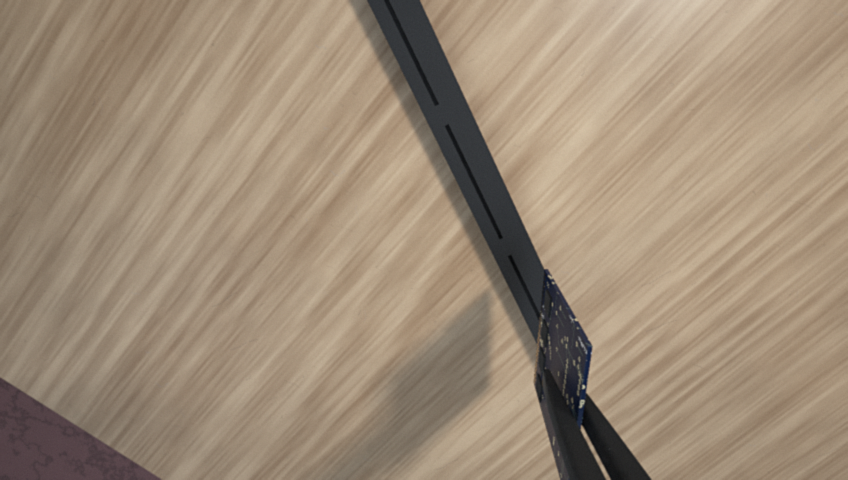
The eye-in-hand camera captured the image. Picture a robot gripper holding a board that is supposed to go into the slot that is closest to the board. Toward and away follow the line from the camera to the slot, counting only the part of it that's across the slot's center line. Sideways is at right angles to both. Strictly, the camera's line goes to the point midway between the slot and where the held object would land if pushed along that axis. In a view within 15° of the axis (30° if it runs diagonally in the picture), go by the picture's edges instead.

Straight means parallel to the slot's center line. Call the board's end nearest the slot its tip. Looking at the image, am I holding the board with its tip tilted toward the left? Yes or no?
No
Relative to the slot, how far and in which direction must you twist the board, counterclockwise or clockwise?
Twist it 27° counterclockwise.
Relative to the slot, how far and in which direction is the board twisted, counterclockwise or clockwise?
It's twisted 27° clockwise.
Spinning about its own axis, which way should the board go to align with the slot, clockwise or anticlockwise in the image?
It should go anticlockwise.
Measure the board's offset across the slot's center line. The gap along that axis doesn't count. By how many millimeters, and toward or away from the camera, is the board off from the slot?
2.1 mm away from the camera.
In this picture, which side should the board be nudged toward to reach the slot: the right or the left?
It should be nudged toward the right.
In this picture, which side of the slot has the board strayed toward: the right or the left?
It has strayed toward the left.
